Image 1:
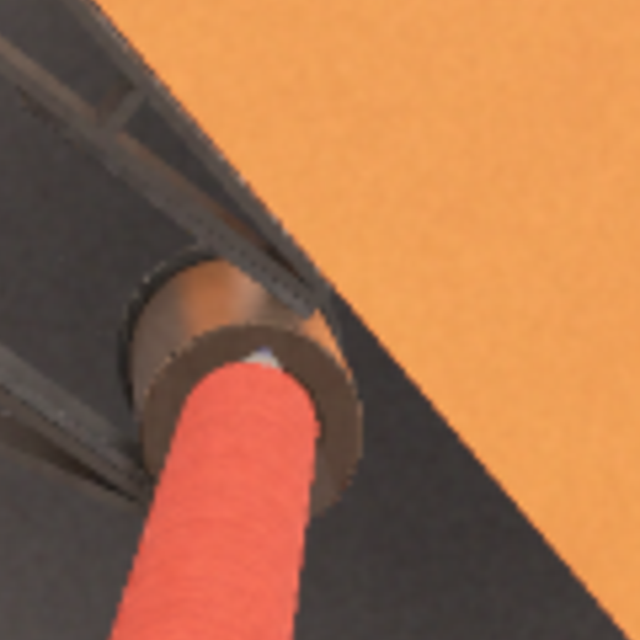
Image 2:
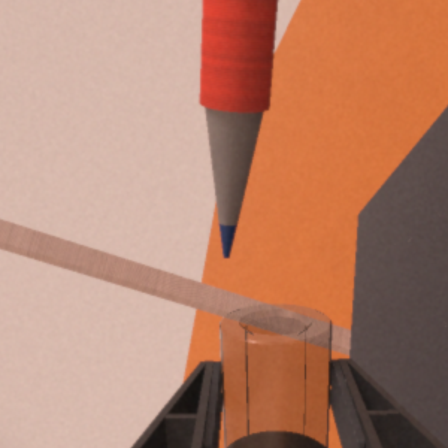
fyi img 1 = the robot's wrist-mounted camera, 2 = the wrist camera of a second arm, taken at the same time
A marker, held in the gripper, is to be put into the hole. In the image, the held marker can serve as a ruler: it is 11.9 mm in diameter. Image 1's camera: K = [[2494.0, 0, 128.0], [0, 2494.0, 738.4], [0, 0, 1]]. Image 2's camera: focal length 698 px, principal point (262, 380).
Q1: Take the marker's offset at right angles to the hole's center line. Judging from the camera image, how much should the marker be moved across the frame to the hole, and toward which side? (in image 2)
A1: 10 mm toward the right
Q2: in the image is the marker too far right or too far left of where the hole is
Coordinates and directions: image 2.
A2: too far left
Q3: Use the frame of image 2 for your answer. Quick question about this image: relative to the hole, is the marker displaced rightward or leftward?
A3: It's displaced leftward.
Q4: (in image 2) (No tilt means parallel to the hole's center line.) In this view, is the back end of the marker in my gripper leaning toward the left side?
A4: No
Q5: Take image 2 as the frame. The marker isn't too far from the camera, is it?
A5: No, it isn't.
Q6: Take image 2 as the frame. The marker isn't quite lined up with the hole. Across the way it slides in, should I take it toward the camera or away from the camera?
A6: away
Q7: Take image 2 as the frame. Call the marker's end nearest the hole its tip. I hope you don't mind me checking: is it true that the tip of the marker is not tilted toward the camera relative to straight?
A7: Yes
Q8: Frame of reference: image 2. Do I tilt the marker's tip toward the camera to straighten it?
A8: Yes.
